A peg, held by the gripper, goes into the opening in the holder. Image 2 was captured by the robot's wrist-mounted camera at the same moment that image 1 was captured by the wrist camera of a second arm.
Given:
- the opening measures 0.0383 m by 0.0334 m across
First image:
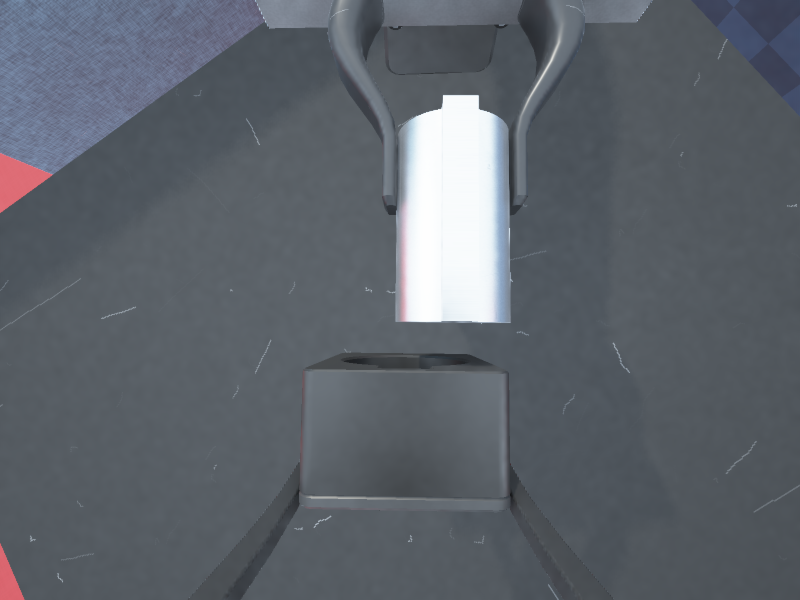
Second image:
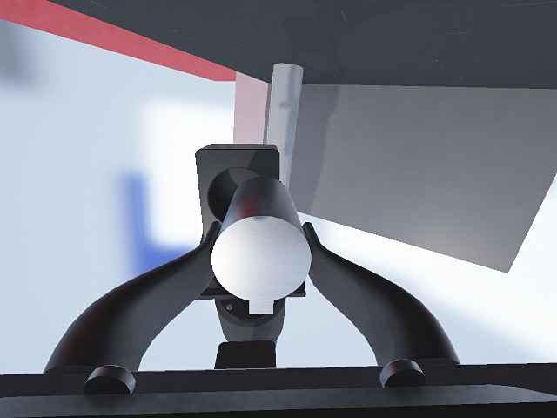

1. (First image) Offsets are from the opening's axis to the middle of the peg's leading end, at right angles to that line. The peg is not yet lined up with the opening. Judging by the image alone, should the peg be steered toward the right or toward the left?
Toward the left

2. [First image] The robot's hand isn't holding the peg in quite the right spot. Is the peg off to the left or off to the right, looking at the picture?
It's off to the right.
